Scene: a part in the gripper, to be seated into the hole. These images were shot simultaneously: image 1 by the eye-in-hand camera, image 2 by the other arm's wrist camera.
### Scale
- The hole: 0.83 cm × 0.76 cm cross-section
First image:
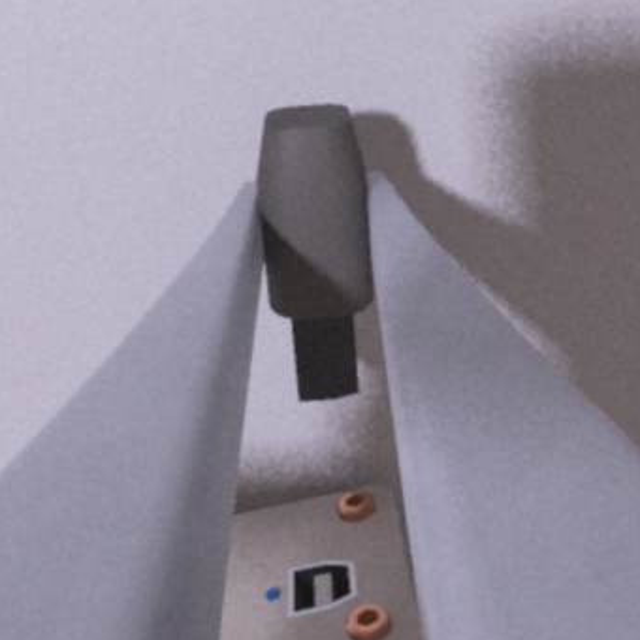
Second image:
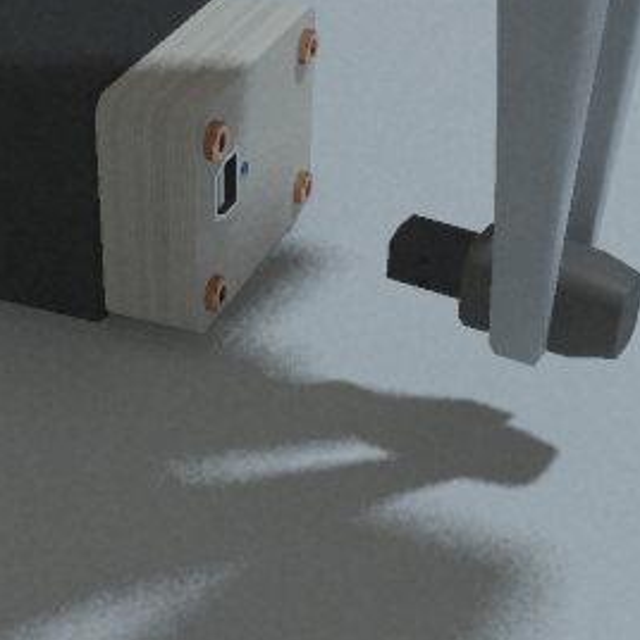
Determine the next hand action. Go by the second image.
Swing the part's rear end 3.9 degrees toward the top of the picture and 7.5 degrees to the far side, pivoting on its leading end. Move the part 0.36 cm toward the top of the picture and 0.64 cm to the far side. Then slide it straight in.
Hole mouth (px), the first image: [321, 585]
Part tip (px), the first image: [328, 385]
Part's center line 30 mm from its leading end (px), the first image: [309, 150]
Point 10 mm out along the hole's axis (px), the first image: [304, 523]
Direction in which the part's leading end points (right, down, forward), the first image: [0.07, 0.94, 0.34]
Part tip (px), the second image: [398, 249]
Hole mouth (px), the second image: [226, 186]
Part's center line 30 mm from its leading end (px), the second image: [601, 308]
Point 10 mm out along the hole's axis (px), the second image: [290, 200]
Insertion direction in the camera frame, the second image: [-0.95, -0.23, 0.21]
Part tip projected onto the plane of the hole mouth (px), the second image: [206, 208]
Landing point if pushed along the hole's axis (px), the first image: [376, 574]
